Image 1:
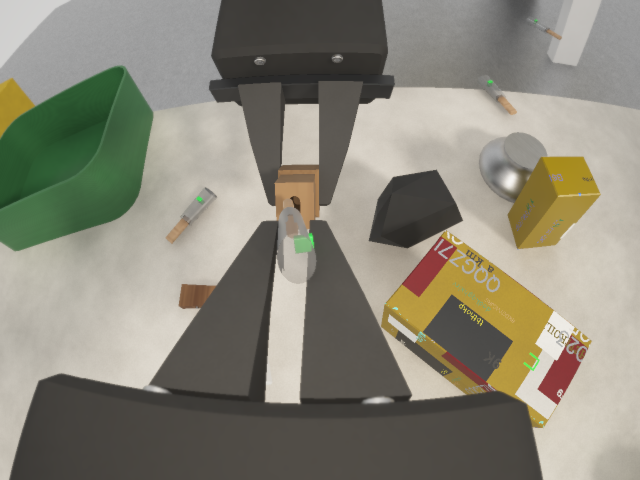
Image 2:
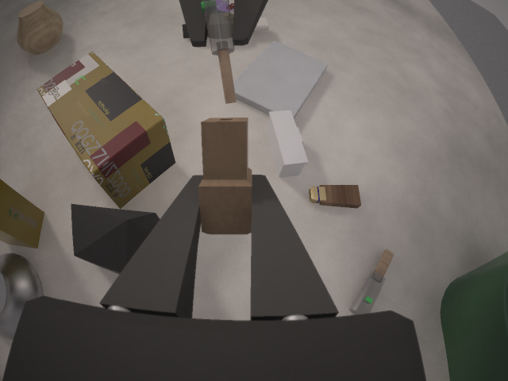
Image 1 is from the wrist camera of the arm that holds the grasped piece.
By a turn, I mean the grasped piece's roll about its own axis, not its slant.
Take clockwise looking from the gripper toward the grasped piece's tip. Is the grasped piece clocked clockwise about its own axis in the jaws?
no
